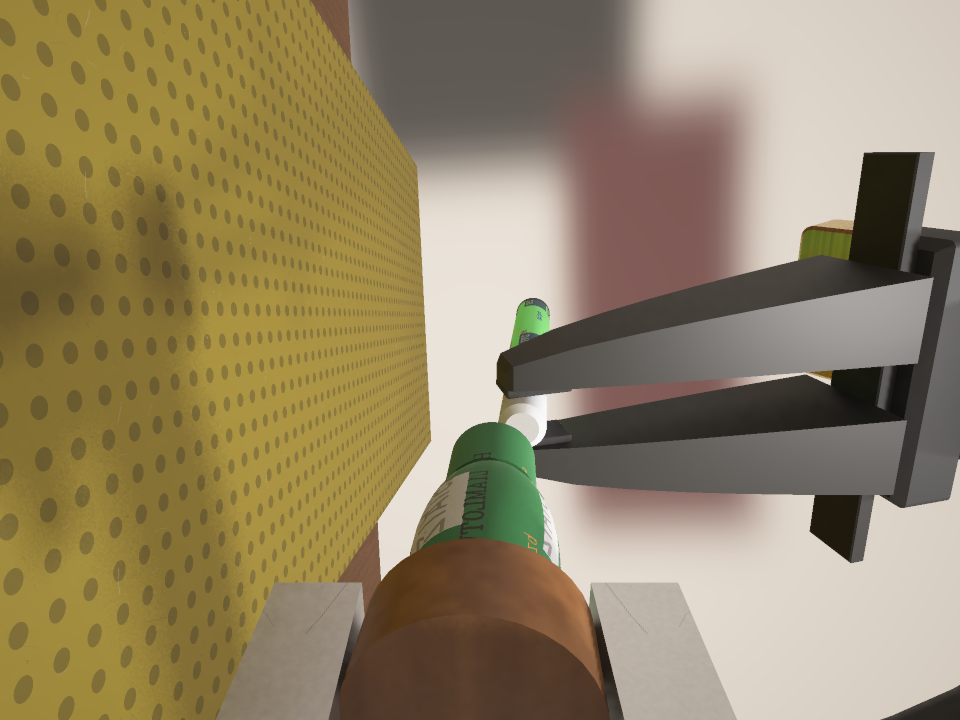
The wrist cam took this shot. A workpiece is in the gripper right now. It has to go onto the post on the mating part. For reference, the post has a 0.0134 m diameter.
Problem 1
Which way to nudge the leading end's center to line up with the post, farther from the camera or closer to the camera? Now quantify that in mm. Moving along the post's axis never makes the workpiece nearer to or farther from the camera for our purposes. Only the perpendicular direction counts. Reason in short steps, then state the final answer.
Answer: Leading end at (492, 460), post at (521, 429)
Gap along the axis ≈ 26.3 mm
Pushed straight on, it lands at (500, 417)
Its miss has a component of 8.8 px closer to the camera
Scale that way ≈ 3.4 px/mm
Offset = 8.8 / 3.4 = 2.6 mm
=> 2.6 mm farther

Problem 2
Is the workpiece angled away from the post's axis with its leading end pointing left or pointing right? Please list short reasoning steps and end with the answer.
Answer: Leading end at (492, 460)
50 mm back along its center line: (481, 600)
If it were straight, that would be at (467, 600)
The difference has a component of 14.3 px right
At about 6.29 px/mm, that's 14.3 / 6.29 = 2.3 mm
Its rear end leans asin(2.3 / 50) = 3° that way, so its leading end points left
=> left

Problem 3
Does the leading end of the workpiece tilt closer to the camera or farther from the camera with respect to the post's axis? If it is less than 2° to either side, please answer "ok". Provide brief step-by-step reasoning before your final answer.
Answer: Leading end at (492, 460)
50 mm back along its center line: (481, 600)
If it were straight, that would be at (467, 600)
The difference has a component of 2.0 px closer to the camera
At about 5.26 px/mm, that's 2.0 / 5.26 = 0.4 mm
Its rear end leans asin(0.4 / 50) = 0° that way
=> ok
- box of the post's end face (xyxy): [504, 413, 539, 444]
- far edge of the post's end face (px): (519, 444)
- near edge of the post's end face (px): (524, 413)
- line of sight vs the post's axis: 24°
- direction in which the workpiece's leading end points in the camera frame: [0.06, -0.30, 0.95]
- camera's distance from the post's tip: 17.7 cm
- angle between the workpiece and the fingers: 5°
